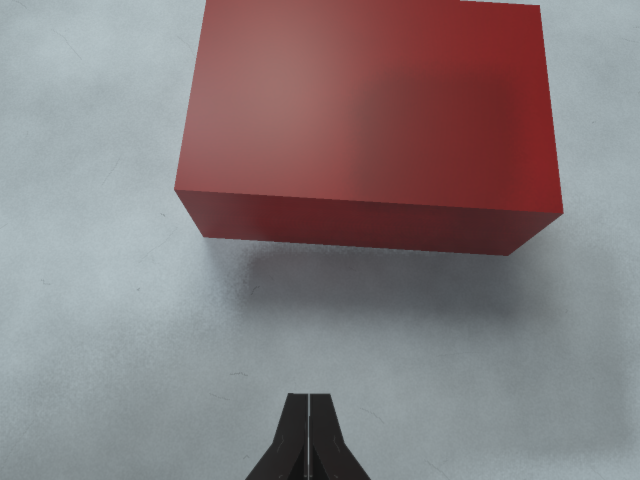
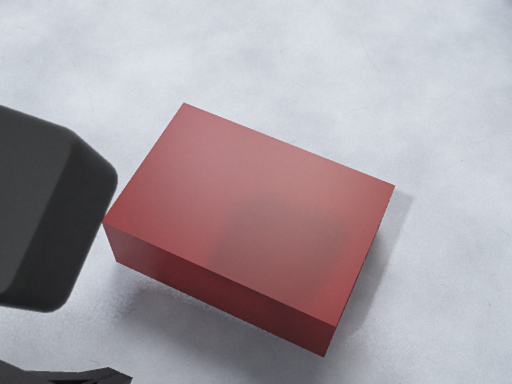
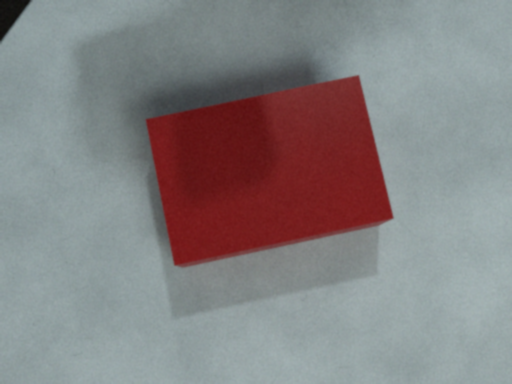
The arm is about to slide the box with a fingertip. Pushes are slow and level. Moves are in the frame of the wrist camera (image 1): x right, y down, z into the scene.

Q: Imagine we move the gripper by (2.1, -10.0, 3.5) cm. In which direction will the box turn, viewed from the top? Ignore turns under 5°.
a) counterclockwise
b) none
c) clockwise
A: b

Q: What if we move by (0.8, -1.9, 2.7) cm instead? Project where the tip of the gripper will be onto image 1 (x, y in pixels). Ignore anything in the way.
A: (337, 334)
